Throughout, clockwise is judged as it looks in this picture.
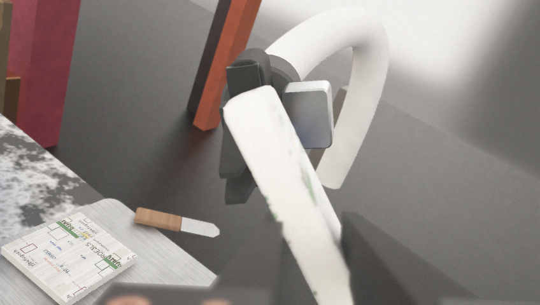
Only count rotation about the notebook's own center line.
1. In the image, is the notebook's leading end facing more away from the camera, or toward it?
away

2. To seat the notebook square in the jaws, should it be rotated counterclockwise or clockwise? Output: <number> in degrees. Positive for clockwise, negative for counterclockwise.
28
